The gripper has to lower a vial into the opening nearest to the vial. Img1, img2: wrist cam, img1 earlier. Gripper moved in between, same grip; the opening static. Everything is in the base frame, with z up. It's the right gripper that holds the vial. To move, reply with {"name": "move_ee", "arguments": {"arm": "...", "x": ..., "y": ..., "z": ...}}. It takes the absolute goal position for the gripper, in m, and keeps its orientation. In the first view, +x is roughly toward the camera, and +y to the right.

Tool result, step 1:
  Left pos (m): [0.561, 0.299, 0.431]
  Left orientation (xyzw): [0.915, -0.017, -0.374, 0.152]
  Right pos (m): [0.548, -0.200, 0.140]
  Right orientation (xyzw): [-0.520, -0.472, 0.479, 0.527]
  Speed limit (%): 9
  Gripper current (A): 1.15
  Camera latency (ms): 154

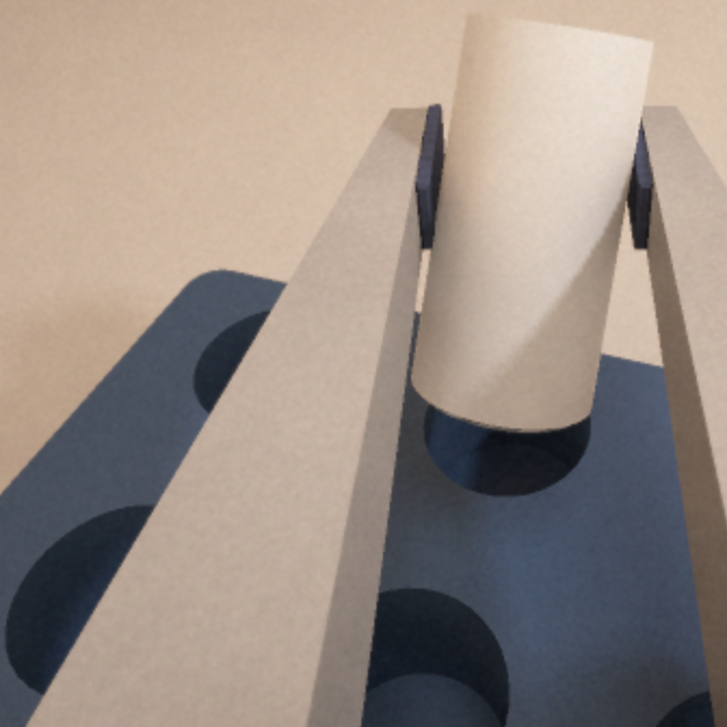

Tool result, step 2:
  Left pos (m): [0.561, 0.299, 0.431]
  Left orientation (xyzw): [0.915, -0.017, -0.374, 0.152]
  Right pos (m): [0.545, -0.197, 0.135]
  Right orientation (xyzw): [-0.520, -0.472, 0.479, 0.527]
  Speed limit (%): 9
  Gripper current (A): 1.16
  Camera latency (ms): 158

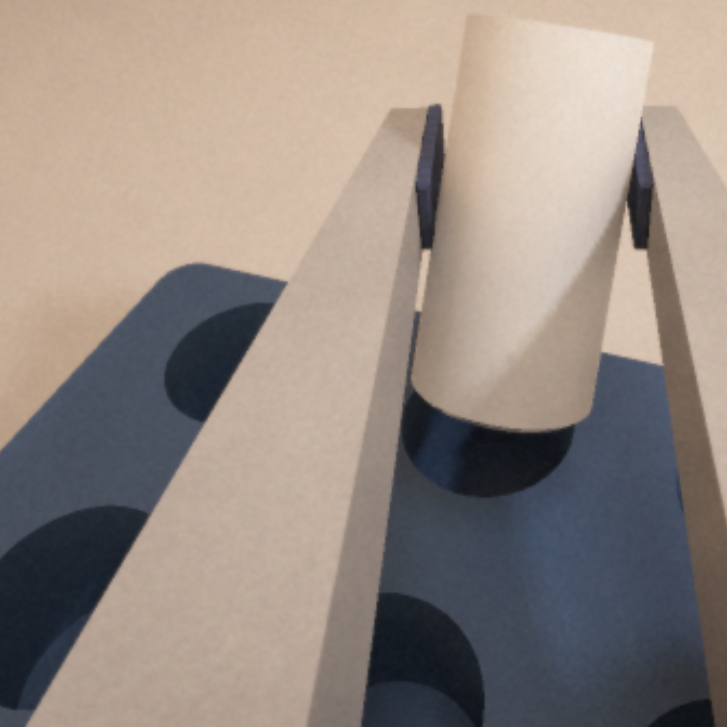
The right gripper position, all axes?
[0.545, -0.197, 0.135]
